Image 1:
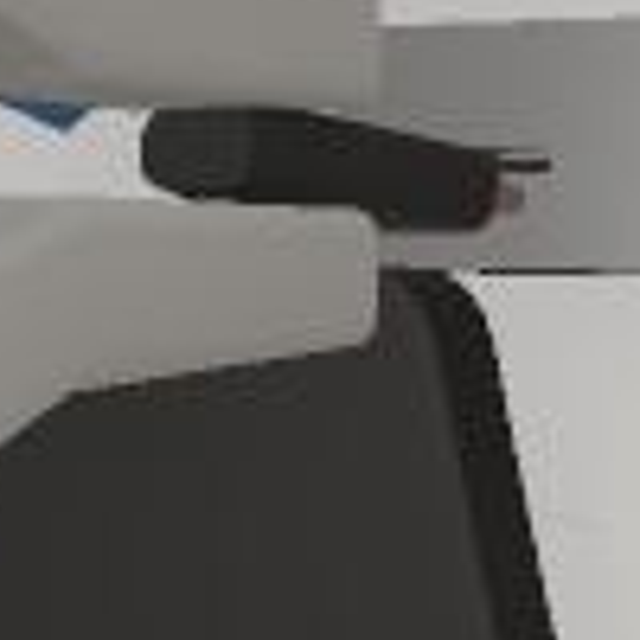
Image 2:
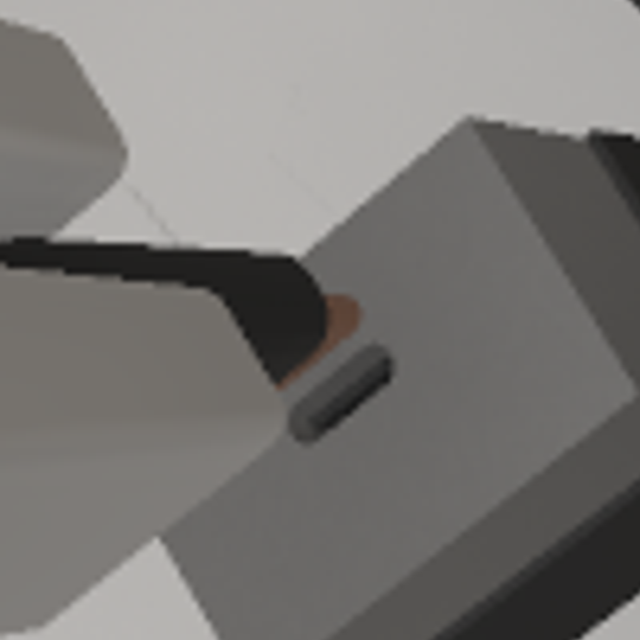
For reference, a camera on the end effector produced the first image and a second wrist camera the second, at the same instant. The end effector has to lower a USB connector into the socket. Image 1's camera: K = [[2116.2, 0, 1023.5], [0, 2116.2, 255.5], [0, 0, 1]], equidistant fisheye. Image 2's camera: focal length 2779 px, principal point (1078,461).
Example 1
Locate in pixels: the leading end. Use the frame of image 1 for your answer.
(482,200)
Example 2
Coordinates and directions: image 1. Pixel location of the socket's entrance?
(502,163)
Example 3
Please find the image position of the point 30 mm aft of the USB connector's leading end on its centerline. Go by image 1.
(254,158)
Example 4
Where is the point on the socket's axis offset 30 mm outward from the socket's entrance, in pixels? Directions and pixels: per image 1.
(295,141)
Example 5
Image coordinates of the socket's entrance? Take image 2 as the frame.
(340,394)
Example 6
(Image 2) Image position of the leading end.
(309,344)
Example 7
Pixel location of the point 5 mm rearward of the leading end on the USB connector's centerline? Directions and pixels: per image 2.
(263,344)
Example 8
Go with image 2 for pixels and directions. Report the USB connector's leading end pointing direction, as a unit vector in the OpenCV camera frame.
[0.26, -0.04, 0.96]
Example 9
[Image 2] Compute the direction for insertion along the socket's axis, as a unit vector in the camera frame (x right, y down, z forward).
[0.33, -0.02, 0.94]
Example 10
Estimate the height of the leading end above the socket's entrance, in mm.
1.7 mm
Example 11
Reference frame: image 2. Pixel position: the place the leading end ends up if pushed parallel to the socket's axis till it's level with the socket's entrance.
(326,344)
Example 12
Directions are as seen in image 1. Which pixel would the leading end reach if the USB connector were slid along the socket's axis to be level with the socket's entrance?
(492,201)
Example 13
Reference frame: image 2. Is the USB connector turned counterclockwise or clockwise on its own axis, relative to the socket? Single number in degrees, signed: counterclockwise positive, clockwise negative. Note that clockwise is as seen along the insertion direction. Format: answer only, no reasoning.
0
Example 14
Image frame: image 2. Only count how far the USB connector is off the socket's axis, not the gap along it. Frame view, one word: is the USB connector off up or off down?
up
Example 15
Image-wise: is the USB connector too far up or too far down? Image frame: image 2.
Too far up
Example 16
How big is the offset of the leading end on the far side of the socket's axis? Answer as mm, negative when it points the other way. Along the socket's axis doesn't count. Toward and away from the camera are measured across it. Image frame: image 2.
1.1
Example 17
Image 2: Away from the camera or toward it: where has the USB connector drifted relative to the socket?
Away from it
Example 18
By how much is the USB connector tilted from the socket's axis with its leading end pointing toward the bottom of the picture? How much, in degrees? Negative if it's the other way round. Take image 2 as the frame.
-1
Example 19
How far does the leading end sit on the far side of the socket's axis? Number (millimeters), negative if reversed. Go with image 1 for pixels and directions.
0.6
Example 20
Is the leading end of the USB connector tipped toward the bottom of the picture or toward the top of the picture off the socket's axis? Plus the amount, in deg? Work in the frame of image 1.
Down, 3 degrees
